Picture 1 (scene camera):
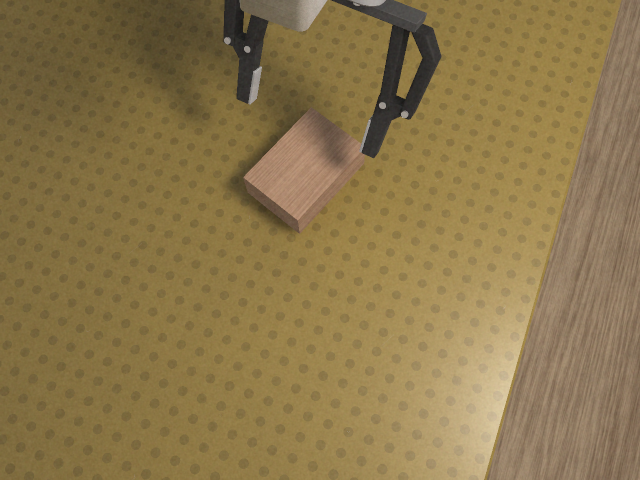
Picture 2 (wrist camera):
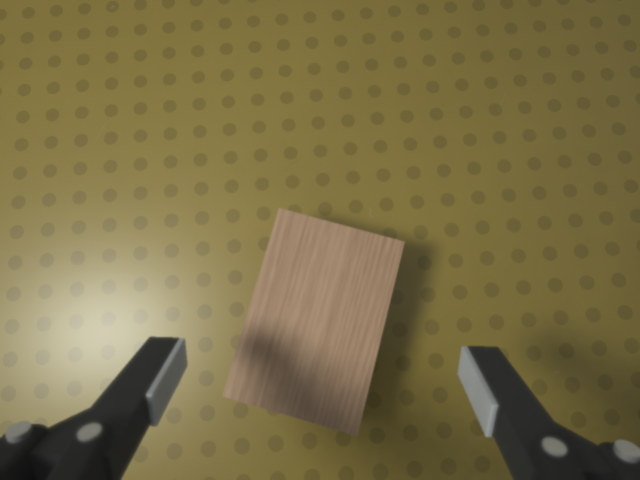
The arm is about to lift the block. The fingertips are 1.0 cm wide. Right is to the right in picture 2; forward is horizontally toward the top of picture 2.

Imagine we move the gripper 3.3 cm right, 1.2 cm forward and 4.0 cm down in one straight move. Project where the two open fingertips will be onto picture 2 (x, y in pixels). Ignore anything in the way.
(301, 312) and (509, 318)

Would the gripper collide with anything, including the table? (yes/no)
yes

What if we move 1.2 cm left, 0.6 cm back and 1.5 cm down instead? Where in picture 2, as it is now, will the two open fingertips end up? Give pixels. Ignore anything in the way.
(165, 367) and (411, 374)

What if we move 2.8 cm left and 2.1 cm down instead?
(125, 347) and (360, 353)

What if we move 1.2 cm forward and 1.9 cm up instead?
(167, 310) and (478, 319)

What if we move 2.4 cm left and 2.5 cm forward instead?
(115, 269) and (378, 276)
